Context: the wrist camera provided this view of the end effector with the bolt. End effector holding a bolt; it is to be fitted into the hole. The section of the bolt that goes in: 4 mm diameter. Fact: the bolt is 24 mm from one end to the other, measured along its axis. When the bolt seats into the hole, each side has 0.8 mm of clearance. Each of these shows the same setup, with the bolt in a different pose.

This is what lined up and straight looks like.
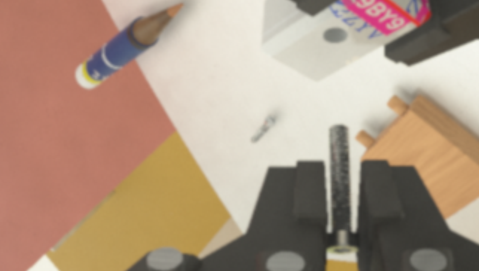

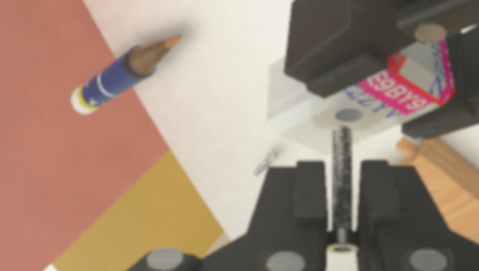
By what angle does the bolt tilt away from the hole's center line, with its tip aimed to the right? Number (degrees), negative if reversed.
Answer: +1.6
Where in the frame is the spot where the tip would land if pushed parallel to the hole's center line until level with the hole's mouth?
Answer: (341, 117)
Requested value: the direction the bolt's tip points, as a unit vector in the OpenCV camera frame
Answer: [0.05, -0.77, 0.63]
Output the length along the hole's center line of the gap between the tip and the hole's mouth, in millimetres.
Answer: 2.9

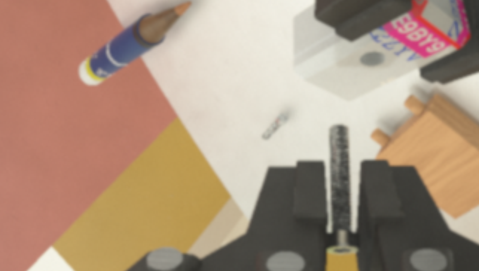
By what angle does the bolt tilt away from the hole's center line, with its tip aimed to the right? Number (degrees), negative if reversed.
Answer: +0.8
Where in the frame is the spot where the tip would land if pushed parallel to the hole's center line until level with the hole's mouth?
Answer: (334, 59)
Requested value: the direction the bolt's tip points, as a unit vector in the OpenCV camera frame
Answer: [0.01, -0.81, 0.59]
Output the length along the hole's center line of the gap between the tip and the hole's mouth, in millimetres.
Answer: 15.9

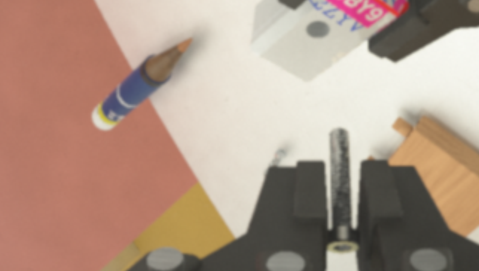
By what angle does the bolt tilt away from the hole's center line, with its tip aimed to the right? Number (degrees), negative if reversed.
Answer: 0.0
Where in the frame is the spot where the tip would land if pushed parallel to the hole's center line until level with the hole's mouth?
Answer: (335, 34)
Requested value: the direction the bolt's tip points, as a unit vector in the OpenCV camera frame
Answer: [0.02, -0.73, 0.68]
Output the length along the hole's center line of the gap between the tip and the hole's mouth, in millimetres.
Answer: 27.2

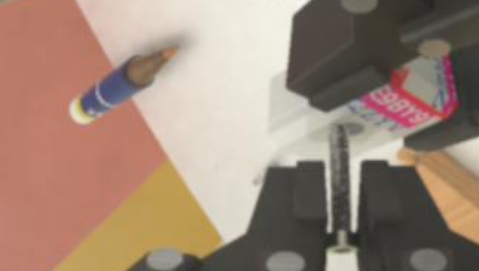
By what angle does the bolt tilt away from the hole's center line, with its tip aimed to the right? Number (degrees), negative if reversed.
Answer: +0.5
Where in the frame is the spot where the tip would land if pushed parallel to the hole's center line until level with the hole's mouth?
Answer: (338, 127)
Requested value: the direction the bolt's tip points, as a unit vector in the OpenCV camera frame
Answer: [0.01, -0.81, 0.59]
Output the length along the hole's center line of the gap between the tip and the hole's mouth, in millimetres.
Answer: 0.2

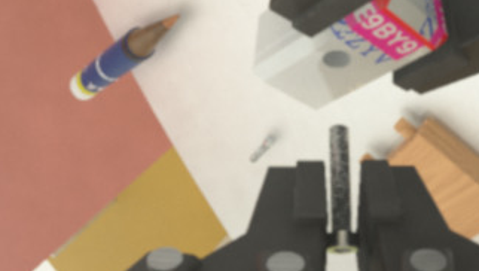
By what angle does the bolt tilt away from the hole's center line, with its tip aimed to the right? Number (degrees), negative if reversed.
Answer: -1.3
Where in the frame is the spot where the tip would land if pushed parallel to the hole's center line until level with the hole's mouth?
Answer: (338, 86)
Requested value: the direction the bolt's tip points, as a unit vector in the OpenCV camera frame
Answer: [0.01, -0.81, 0.59]
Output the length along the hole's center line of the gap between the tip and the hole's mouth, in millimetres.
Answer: 9.7

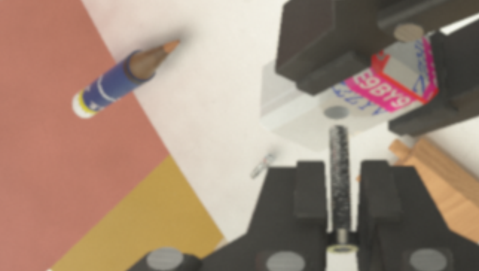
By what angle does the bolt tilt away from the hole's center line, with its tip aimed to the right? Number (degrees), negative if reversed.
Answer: 0.0
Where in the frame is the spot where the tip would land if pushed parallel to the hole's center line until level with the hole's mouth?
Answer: (337, 102)
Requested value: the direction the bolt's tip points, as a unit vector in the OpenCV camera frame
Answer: [0.01, -0.79, 0.61]
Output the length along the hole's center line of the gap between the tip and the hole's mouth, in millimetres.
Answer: 6.1

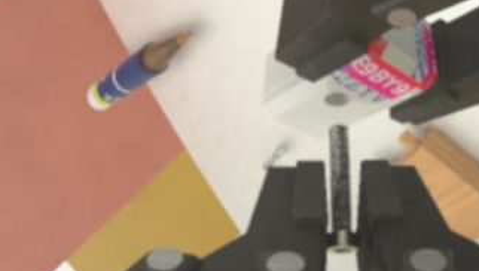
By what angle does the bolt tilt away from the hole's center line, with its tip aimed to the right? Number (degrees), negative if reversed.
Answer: -1.3
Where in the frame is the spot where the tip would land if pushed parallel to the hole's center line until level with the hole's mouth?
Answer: (338, 88)
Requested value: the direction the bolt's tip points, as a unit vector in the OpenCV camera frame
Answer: [0.01, -0.81, 0.59]
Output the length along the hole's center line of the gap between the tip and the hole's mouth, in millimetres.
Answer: 9.1
